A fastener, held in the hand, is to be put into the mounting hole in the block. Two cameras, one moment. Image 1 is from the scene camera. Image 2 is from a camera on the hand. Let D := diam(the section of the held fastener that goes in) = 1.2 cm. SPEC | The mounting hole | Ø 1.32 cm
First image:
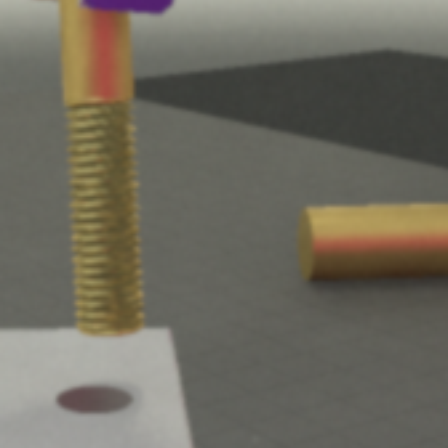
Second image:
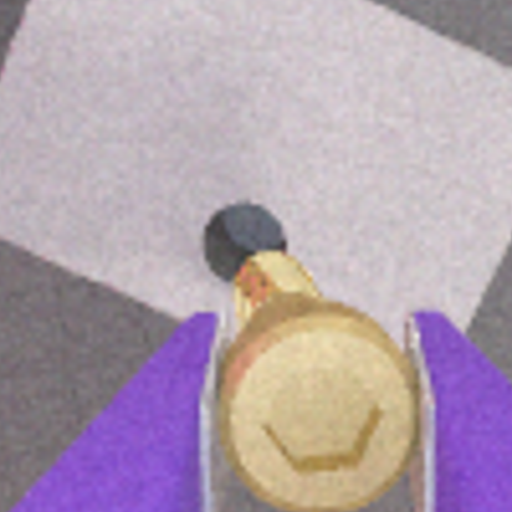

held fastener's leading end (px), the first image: x=110, y=329
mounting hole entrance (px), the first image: x=94, y=399
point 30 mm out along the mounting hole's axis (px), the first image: x=91, y=230
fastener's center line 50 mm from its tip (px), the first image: x=95, y=38
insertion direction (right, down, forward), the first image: [0.03, 0.96, 0.28]
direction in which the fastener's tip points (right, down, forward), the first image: [0.06, 0.98, 0.20]
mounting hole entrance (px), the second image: x=244, y=244
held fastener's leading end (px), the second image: x=272, y=289
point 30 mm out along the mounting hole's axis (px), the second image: x=232, y=270
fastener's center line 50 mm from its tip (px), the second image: x=298, y=357
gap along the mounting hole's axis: 10 mm
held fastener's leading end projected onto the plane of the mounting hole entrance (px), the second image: x=274, y=279
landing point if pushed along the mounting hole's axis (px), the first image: x=111, y=385

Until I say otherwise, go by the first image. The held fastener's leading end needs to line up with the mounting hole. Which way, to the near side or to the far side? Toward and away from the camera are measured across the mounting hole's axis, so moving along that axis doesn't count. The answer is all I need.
near side

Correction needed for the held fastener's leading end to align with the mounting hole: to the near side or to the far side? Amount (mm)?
near side, 7 mm

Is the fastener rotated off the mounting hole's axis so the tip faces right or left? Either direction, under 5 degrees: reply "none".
none

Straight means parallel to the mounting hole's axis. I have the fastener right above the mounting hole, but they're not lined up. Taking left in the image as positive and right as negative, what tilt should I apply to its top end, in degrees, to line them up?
-2.2°

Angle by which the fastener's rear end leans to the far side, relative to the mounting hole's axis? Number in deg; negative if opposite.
4.6
